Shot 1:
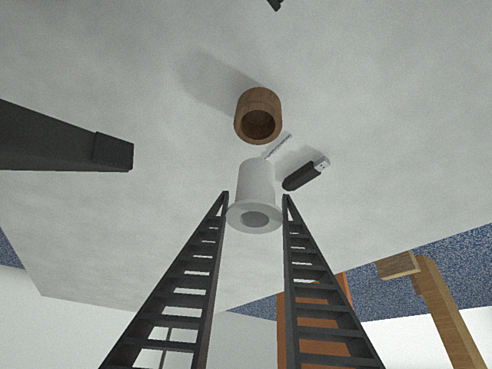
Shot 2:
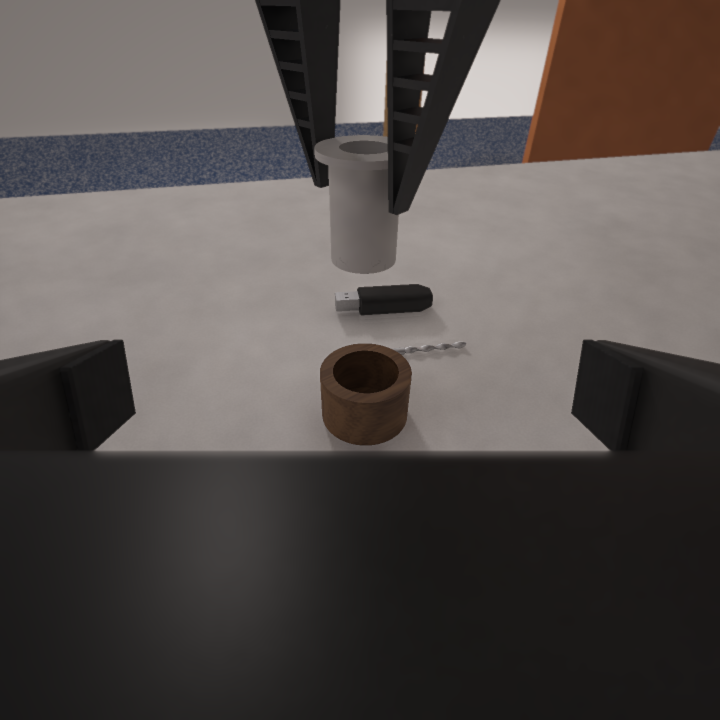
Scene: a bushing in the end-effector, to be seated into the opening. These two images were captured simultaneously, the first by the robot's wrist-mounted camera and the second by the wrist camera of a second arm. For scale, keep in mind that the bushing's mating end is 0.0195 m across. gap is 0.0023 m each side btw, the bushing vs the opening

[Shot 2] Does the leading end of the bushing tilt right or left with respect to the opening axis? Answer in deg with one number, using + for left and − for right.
0
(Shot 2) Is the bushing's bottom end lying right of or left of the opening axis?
left
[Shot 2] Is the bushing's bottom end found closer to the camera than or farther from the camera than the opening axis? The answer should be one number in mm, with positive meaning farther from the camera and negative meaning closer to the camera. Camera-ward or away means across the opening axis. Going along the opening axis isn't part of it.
0
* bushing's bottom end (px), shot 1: (256, 170)
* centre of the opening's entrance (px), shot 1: (257, 125)
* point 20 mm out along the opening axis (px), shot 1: (256, 144)
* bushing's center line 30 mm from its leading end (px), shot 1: (254, 217)
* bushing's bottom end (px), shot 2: (363, 258)
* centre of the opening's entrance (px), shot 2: (365, 370)
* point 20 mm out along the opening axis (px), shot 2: (367, 325)
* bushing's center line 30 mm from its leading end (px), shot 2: (365, 152)
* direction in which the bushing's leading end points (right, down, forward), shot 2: [-0.01, 0.78, 0.62]
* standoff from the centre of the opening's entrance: 44 mm
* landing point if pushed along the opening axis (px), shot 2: (361, 371)
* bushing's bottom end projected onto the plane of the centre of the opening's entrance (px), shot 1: (259, 124)
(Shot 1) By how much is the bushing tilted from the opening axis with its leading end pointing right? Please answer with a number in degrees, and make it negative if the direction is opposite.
0
